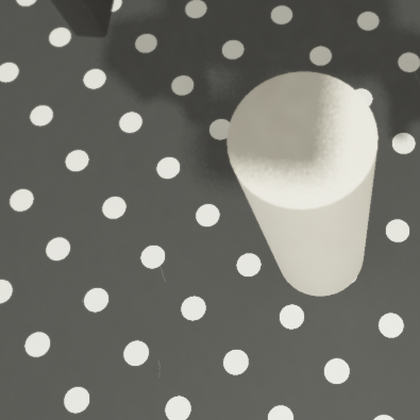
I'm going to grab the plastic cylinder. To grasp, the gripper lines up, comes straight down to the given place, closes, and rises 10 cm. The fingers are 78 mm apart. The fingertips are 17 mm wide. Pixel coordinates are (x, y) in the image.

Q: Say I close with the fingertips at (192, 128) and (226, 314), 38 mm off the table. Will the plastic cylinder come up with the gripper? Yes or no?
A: No
